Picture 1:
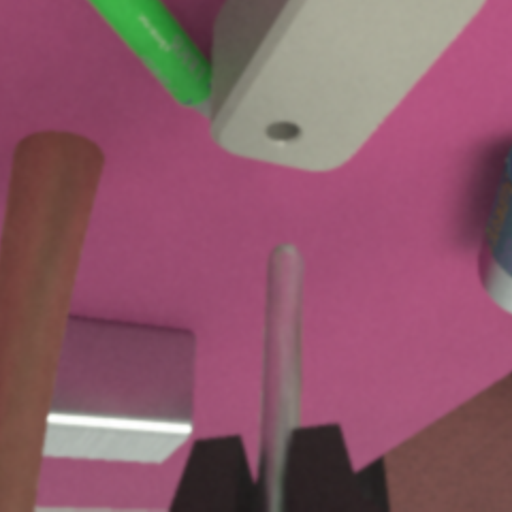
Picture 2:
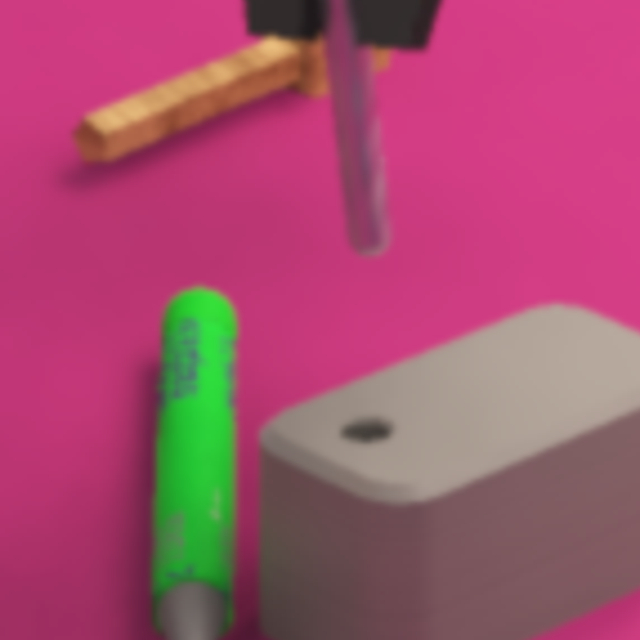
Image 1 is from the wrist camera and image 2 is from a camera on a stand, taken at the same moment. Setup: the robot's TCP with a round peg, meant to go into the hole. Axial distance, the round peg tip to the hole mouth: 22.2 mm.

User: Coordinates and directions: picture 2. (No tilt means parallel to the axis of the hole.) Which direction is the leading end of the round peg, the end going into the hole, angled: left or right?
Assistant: right
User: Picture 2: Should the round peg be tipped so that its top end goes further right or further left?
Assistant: right
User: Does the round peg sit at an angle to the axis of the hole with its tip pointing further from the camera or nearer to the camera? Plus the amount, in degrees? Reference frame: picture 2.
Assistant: Further, 3 degrees
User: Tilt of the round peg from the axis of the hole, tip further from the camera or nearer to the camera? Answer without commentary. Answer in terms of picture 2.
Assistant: Further
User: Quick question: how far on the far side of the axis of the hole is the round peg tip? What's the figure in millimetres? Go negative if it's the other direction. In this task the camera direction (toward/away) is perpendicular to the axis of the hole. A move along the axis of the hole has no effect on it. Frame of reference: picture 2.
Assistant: 2.2
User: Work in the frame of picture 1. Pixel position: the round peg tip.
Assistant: [286, 244]
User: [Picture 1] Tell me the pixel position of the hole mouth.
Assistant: [282, 133]
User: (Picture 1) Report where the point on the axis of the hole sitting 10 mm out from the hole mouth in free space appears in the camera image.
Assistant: [285, 183]
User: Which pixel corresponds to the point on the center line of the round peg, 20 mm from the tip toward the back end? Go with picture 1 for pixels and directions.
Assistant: [281, 388]
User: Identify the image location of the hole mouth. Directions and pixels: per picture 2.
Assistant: [365, 428]
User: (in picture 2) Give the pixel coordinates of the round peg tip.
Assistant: [371, 253]
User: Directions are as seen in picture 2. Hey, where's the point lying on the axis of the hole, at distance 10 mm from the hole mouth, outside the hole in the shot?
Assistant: [366, 353]
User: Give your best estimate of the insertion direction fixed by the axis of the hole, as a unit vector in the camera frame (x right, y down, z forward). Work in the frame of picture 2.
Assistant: [-0.03, 0.92, 0.39]
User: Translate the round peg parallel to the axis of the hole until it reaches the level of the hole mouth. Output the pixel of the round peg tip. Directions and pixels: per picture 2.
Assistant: [369, 420]
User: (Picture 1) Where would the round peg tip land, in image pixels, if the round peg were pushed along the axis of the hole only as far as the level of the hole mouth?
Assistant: [280, 126]
